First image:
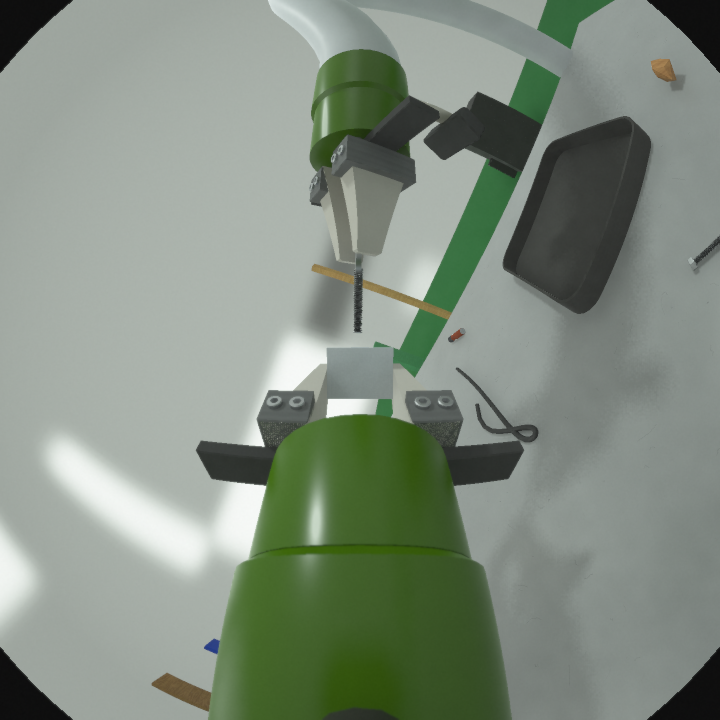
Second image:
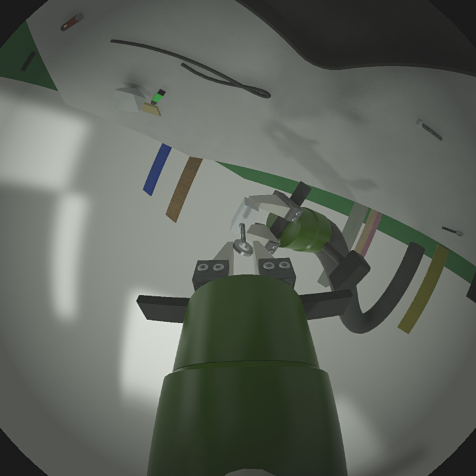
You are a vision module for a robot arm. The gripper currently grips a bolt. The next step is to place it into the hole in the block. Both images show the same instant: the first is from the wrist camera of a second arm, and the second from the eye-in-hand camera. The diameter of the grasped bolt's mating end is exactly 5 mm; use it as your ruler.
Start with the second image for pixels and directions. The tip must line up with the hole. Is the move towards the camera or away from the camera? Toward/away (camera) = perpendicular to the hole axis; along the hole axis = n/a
Away
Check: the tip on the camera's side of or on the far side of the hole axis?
Camera's side
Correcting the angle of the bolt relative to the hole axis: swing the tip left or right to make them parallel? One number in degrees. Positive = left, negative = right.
-2
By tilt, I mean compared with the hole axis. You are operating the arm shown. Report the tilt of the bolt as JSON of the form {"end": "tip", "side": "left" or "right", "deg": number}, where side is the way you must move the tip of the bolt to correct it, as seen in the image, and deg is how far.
{"end": "tip", "side": "right", "deg": 2}
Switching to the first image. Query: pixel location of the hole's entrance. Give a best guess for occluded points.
[349, 347]
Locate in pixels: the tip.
[357, 333]
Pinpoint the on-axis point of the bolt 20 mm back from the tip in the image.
[358, 294]
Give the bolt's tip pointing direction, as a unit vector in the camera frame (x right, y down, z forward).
[-0.02, 1.00, 0.05]
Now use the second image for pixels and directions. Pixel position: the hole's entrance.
[241, 225]
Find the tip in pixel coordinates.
[242, 225]
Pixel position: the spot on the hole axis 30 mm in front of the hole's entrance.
[240, 240]
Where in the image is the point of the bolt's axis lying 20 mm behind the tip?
[242, 235]
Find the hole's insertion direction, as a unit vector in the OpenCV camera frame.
[0.04, -0.50, 0.86]
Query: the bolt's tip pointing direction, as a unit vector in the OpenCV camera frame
[0.01, -0.50, 0.86]
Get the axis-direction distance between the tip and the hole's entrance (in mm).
7.4
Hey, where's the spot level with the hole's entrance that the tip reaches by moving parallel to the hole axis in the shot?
[242, 221]
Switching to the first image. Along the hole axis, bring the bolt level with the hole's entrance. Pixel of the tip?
[357, 347]
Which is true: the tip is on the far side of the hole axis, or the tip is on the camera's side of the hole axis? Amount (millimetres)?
0.6 mm to the far side
